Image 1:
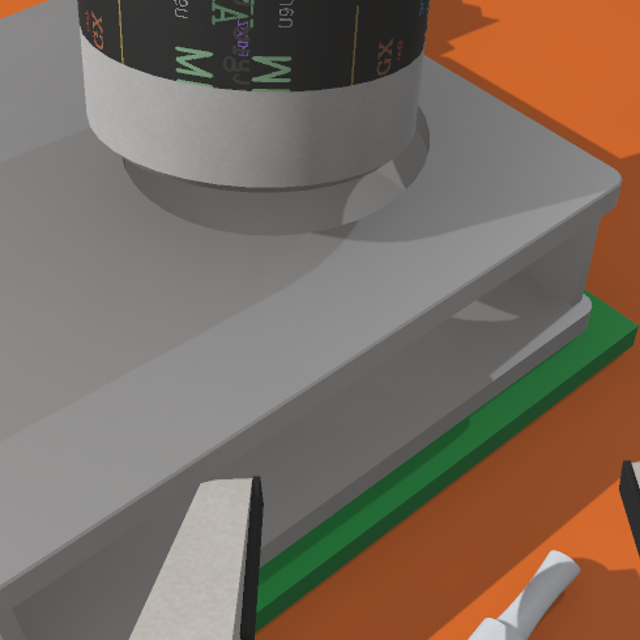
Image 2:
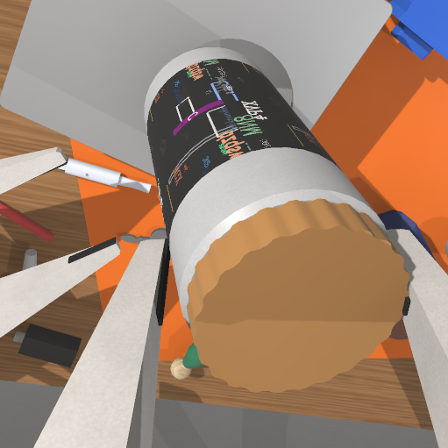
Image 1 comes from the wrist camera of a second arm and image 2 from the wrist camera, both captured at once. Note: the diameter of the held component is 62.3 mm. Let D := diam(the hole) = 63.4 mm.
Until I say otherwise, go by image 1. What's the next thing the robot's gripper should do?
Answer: Swing the held component's back end 5° left and 11° toward the camera, pivoting on its leading end. Move the held component 4.3 mm right and 9.3 mm away from the camera. Then slide it straight in.
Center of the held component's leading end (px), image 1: (253, 121)
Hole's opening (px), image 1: (276, 134)
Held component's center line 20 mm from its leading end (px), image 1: (255, 18)
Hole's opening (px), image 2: (230, 102)
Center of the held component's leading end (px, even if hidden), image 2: (209, 110)
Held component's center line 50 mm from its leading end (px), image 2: (231, 159)
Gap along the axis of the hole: 9.9 mm
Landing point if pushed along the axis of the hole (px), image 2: (209, 102)
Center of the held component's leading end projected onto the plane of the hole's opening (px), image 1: (256, 163)
